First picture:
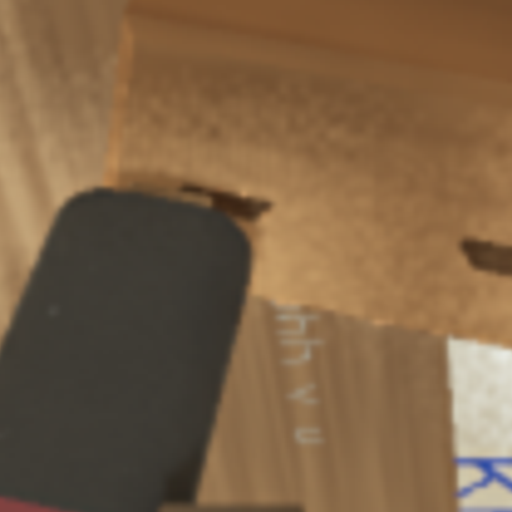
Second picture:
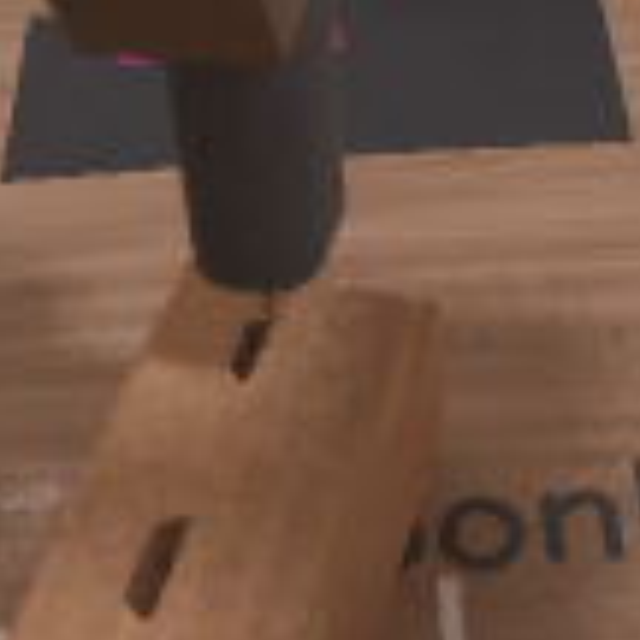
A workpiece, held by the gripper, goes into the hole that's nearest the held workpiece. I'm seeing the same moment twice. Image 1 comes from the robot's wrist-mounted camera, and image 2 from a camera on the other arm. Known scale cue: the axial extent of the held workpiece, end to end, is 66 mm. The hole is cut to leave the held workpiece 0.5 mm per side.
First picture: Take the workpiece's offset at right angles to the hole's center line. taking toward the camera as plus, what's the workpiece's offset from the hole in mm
+1.3 mm
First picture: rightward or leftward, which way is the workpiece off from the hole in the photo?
leftward
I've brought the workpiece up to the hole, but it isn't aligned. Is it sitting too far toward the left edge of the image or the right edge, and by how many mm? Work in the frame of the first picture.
The left edge, 4.8 mm
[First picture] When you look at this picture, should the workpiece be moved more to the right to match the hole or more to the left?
right
